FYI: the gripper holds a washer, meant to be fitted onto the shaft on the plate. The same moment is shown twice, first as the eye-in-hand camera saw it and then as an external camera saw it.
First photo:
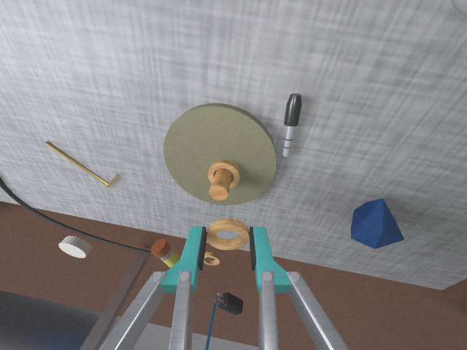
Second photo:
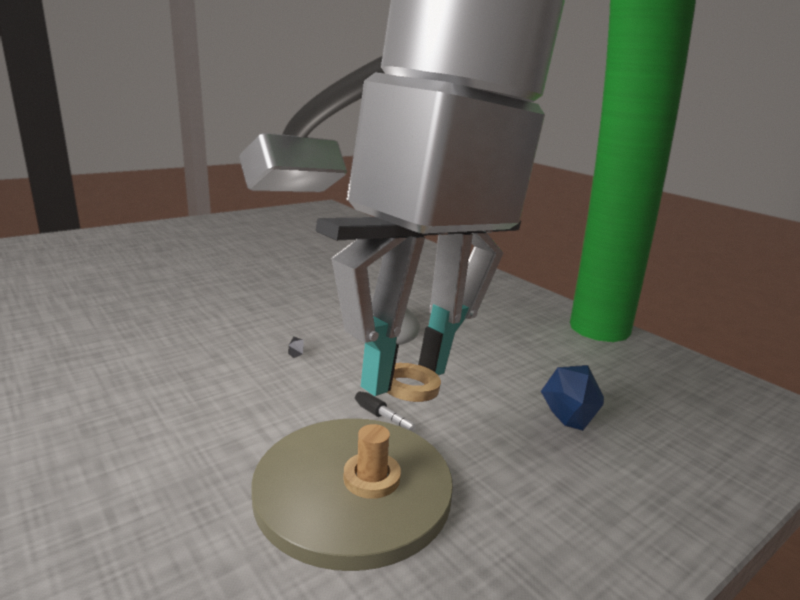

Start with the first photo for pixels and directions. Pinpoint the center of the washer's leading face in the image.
(228, 231)
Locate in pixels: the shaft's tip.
(218, 193)
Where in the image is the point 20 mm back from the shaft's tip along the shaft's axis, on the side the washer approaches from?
(213, 210)
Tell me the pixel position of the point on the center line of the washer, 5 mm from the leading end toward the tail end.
(228, 237)
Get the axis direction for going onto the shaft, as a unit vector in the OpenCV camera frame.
[0.14, -0.58, 0.80]
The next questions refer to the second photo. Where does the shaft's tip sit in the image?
(374, 433)
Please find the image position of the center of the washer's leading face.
(409, 386)
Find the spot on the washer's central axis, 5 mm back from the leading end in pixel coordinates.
(410, 378)
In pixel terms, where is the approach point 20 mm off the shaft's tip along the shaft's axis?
(375, 402)
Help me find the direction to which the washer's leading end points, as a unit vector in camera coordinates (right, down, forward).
[-0.17, 0.93, 0.31]
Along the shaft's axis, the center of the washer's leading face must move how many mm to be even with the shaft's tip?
29.7 mm
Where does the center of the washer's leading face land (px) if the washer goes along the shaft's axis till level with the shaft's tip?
(405, 433)
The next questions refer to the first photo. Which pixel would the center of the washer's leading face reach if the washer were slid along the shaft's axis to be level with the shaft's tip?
(233, 204)
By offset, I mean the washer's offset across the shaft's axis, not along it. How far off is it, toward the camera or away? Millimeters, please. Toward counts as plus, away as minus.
-8.4 mm
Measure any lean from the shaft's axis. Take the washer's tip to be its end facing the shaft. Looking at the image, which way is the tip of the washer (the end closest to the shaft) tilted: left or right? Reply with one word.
left
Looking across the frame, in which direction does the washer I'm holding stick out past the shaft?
To the right.
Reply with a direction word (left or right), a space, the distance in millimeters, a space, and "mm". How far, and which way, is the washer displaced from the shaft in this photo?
right 15.3 mm
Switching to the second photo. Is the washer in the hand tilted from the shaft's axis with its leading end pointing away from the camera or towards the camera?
Towards
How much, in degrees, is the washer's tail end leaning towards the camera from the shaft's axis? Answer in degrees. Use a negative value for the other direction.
-5
